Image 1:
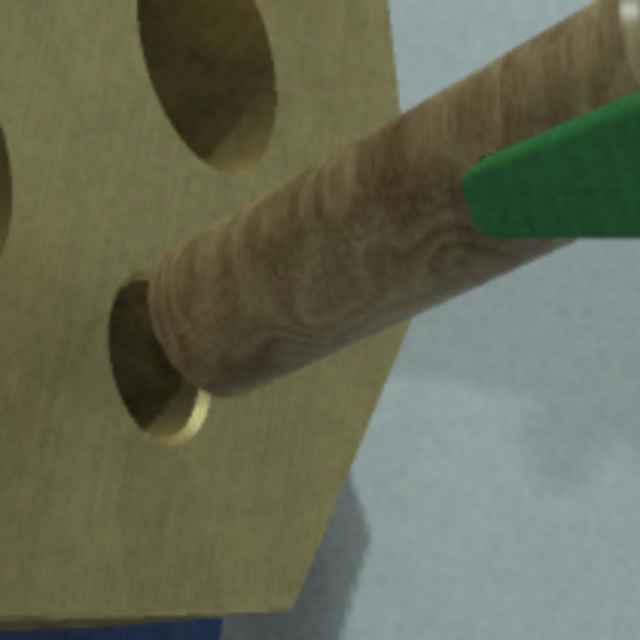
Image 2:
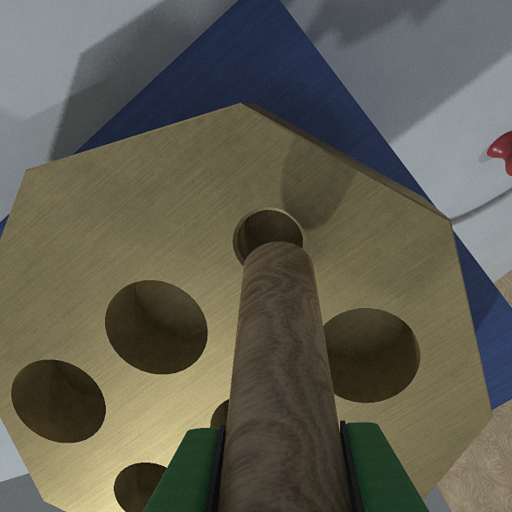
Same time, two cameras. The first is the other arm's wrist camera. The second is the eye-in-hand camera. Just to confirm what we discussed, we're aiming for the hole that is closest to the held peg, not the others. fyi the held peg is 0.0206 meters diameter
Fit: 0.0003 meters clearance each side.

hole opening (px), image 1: (161, 357)
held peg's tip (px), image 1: (204, 324)
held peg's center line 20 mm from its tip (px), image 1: (321, 262)
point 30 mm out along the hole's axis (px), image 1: (367, 313)
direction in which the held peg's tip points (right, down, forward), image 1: [-0.57, 0.30, 0.77]
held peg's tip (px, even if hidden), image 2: (278, 268)
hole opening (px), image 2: (269, 243)
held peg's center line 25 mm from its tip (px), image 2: (280, 333)
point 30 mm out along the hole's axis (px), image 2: (255, 285)
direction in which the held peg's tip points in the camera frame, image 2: [-0.03, -0.45, 0.89]
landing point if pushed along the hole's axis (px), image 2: (281, 255)
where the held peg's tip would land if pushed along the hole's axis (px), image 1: (137, 339)

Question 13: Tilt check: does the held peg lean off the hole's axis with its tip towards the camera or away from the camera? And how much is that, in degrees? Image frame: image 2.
12° towards

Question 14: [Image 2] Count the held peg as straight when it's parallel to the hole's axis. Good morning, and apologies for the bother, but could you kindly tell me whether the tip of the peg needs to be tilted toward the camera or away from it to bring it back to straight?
Away

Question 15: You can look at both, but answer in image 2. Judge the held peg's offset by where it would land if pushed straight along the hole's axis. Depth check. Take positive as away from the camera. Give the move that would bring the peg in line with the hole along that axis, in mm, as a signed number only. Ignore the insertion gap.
-3

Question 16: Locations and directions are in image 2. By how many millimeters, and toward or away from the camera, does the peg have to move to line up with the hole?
3 mm toward the camera.

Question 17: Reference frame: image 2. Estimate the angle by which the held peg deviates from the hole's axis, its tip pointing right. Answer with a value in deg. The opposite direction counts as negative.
-9

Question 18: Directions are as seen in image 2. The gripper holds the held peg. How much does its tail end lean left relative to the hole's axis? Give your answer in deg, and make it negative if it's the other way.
-9

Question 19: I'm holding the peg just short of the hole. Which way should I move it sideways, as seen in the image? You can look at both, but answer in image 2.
Left.

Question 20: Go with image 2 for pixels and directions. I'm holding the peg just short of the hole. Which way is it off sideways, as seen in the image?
Right.
